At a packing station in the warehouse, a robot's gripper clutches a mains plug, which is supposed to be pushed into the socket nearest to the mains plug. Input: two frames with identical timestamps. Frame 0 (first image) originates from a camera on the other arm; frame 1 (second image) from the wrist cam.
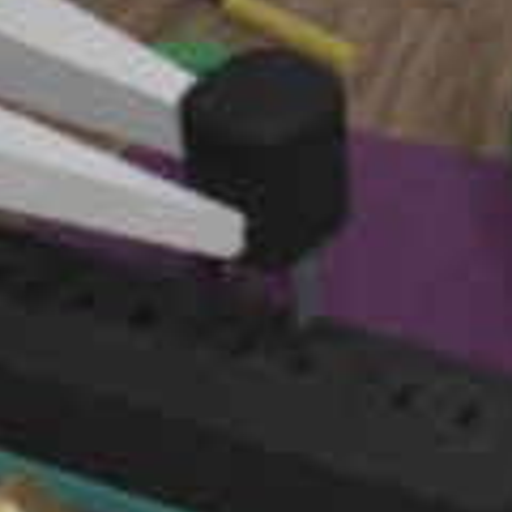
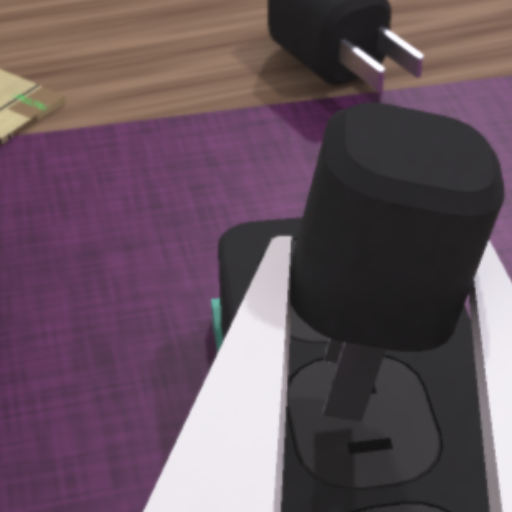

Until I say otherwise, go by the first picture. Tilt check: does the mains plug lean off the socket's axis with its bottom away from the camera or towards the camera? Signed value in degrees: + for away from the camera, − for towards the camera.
+10
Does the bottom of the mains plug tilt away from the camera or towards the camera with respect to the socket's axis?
Away
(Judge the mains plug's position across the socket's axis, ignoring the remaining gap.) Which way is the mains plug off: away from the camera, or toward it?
away
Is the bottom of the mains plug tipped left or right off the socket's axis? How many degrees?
Right, 5 degrees
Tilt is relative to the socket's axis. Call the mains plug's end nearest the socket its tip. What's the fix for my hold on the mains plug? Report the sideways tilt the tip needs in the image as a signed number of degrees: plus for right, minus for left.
-5°
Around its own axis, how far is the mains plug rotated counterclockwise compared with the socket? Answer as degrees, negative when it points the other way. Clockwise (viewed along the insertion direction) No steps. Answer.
-11
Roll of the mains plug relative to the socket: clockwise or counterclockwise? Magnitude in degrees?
Clockwise, 11 degrees
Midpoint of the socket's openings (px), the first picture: (270,355)
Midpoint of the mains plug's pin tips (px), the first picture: (279,310)
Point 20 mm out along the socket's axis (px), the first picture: (272,259)
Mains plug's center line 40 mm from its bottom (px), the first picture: (263,126)
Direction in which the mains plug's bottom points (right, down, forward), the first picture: [-0.01, 0.74, 0.67]
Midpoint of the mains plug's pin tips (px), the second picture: (341,389)
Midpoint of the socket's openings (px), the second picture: (362,417)
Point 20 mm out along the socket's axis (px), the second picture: (368,330)
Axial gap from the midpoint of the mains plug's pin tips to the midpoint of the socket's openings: 8 mm
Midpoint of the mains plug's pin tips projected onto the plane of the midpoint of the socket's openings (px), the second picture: (340,421)
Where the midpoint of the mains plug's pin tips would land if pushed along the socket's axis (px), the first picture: (279,346)
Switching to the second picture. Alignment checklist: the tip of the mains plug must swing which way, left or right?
right
